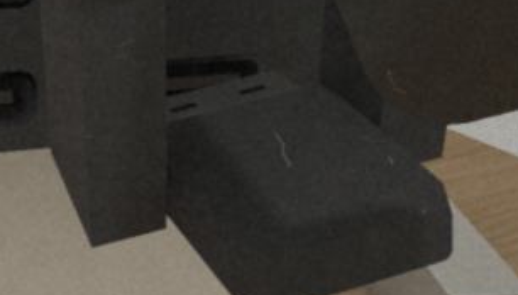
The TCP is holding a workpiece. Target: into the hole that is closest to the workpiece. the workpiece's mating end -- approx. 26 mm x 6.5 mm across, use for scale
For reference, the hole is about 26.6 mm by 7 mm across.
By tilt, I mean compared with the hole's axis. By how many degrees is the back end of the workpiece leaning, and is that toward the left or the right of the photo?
2°, toward the right.
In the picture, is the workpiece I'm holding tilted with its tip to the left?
Yes
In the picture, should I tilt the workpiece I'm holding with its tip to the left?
No
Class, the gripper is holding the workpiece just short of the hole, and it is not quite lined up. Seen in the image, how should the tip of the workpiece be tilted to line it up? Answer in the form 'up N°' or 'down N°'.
down 6°
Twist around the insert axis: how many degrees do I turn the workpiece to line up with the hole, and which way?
9°, clockwise
